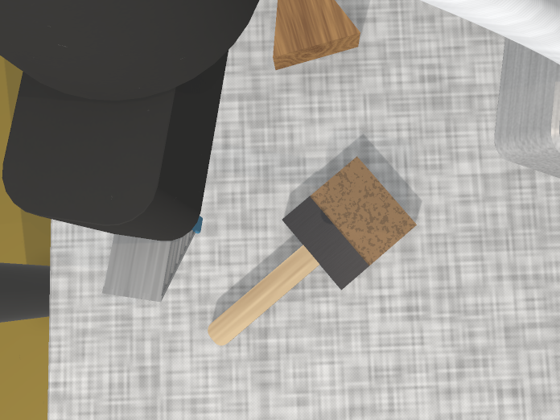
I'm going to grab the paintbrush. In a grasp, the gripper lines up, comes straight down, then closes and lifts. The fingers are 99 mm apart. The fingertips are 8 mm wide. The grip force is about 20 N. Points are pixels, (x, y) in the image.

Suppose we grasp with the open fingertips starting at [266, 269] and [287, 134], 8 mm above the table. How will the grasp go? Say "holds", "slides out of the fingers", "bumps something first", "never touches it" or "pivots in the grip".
bumps something first
